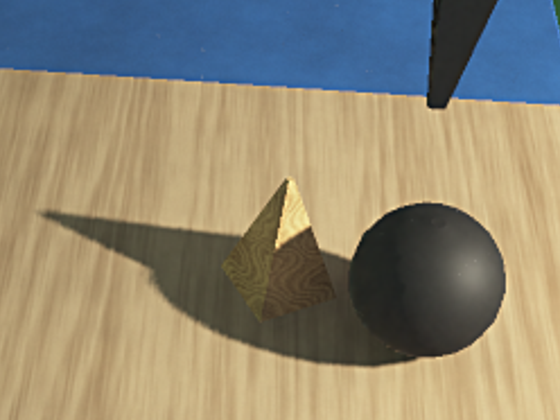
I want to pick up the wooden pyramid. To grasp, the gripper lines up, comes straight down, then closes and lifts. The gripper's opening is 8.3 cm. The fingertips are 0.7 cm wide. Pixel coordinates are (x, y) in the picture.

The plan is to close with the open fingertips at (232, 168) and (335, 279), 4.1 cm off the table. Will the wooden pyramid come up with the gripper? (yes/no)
yes
